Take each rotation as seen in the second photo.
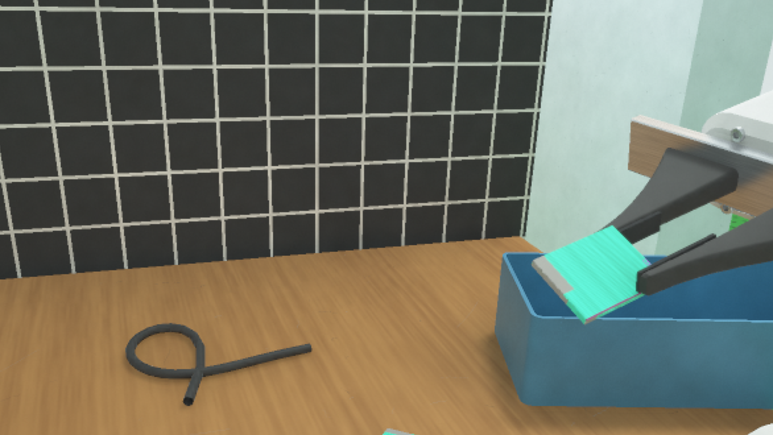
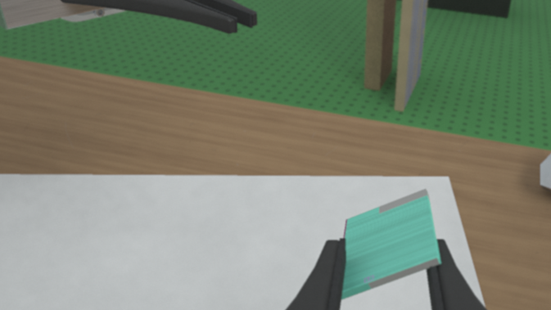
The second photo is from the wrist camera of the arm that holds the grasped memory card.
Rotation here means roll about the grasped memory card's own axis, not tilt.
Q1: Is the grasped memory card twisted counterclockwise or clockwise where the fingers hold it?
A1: counterclockwise
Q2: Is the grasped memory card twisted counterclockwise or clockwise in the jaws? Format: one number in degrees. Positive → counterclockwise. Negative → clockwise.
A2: 23
